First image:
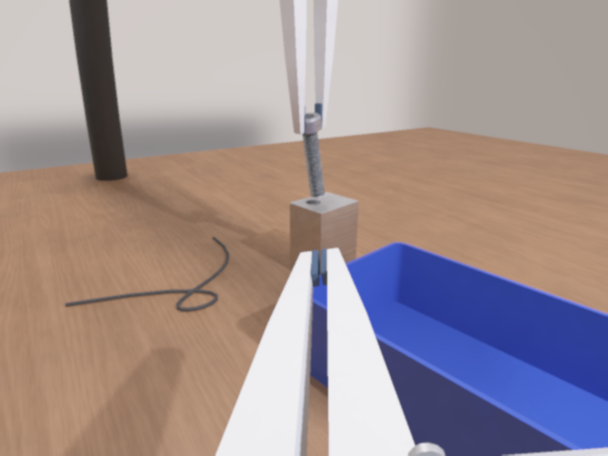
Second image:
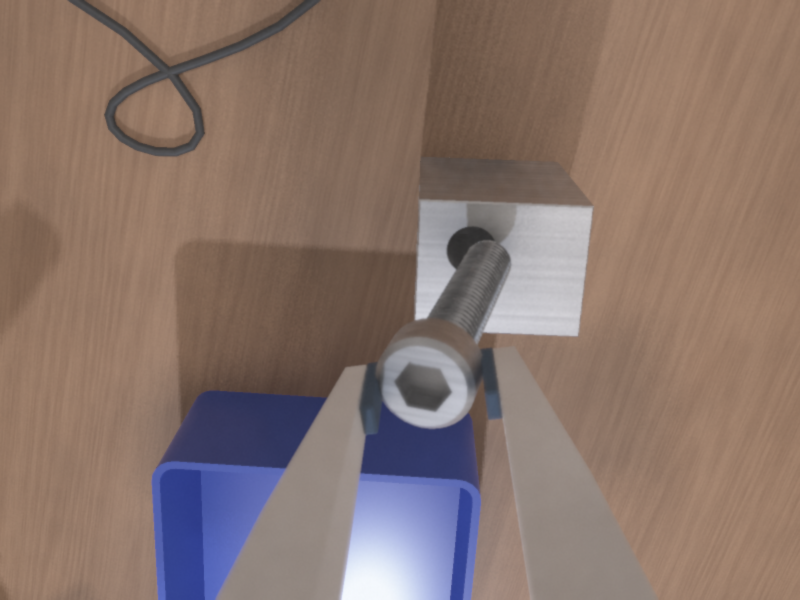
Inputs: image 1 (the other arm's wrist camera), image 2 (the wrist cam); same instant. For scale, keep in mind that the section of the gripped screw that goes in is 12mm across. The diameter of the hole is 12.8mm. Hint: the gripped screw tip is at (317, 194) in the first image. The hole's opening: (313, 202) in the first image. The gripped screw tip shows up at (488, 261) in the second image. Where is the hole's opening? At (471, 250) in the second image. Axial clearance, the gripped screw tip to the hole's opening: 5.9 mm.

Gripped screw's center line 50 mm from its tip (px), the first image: (310, 135)
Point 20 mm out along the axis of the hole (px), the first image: (313, 178)
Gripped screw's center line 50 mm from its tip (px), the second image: (442, 350)
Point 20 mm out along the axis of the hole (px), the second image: (476, 275)
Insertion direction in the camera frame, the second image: [0.03, -0.34, 0.94]
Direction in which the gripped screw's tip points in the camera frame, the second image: [0.28, -0.38, 0.88]
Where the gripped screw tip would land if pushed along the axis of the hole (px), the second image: (486, 255)
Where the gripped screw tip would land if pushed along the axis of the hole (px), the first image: (317, 201)
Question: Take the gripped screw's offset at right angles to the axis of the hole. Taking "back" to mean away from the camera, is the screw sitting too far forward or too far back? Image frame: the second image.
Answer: too far back
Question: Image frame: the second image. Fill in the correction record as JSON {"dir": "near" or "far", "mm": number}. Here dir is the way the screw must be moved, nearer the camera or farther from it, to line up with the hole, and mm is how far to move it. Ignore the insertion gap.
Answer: {"dir": "near", "mm": 2.1}
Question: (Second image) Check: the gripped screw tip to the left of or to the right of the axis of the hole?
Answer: Right
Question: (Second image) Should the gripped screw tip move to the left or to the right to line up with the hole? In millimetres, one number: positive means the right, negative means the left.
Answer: -3.5
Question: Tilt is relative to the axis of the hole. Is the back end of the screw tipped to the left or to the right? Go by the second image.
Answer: left
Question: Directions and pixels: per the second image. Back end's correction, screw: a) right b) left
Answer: a
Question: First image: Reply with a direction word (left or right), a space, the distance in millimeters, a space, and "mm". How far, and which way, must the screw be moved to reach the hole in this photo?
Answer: left 3.5 mm
